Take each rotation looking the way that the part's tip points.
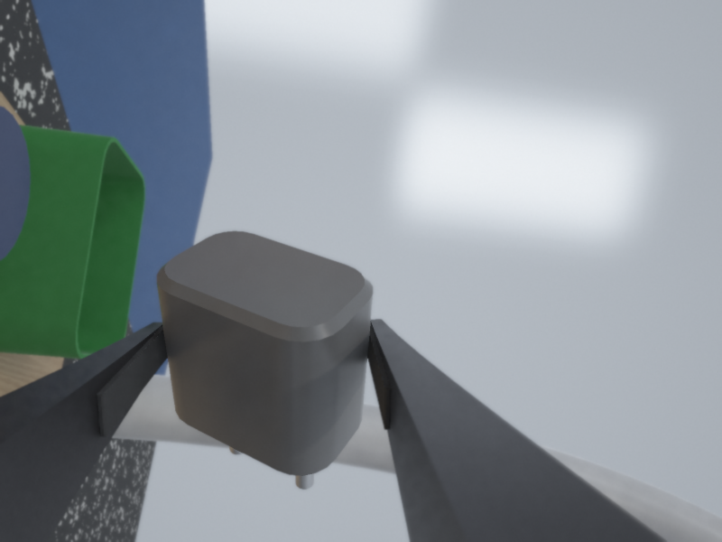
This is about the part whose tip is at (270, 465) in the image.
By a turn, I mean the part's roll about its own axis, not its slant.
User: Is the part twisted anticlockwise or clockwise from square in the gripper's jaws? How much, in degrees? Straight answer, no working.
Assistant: Clockwise, 31.8 degrees
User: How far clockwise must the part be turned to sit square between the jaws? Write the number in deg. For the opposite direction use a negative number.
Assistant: -31.8
